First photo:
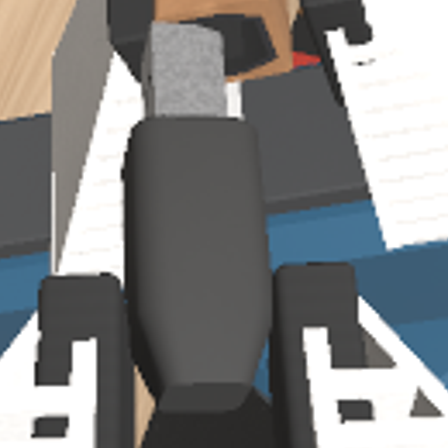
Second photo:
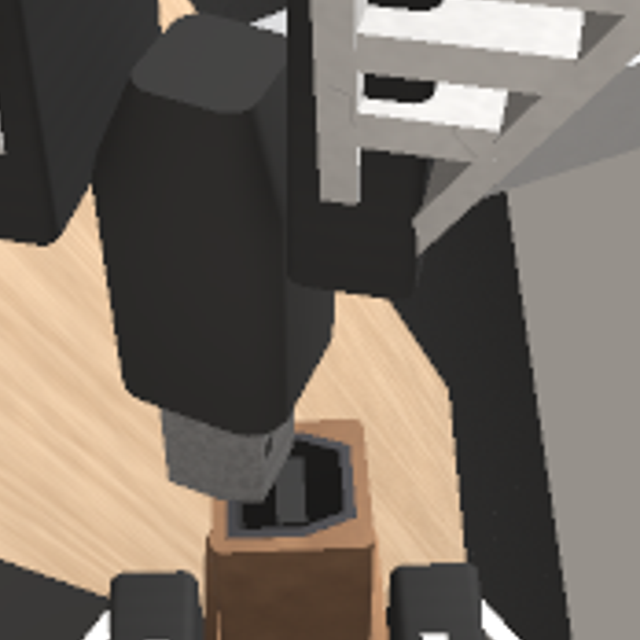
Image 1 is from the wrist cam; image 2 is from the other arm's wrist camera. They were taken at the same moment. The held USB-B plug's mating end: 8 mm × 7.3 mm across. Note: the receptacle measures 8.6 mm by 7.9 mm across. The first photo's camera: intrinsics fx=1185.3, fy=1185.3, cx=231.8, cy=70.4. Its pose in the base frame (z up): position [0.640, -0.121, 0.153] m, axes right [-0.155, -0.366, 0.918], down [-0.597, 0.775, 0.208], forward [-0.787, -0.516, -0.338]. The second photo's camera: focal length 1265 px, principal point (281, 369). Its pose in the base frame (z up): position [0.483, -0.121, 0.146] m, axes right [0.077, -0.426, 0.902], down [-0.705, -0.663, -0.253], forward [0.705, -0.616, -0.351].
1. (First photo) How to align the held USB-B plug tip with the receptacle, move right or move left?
Right
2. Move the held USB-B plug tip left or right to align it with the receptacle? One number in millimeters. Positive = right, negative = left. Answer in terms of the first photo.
4.6
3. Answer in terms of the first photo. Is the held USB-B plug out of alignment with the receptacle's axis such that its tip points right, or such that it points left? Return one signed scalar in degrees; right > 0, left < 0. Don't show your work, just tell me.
-2
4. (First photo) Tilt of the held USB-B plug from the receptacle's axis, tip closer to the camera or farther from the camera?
Closer
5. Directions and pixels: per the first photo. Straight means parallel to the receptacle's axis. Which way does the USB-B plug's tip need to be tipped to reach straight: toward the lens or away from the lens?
Away from the lens, by 5°.
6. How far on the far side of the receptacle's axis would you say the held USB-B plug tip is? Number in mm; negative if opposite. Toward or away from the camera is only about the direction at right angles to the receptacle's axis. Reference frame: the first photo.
-1.0
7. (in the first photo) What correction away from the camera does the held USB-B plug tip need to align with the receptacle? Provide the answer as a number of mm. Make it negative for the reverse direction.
1.0
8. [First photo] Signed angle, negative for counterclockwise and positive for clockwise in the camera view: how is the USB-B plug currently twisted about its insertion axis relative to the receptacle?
26°
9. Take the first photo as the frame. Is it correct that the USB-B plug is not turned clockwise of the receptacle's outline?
No
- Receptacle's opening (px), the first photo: (225, 45)
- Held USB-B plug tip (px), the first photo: (181, 44)
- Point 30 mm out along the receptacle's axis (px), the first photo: (235, 311)
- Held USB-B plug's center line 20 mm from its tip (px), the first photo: (192, 221)
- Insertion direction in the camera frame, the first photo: [-0.03, -0.79, 0.61]
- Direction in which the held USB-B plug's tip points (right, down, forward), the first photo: [-0.08, -0.84, 0.54]
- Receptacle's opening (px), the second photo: (290, 482)
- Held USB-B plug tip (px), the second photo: (234, 459)
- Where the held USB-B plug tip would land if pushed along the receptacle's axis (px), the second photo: (235, 463)
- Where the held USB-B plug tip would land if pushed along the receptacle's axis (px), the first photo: (181, 41)
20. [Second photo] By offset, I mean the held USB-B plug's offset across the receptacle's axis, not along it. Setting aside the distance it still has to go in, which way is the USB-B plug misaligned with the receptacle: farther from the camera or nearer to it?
Farther
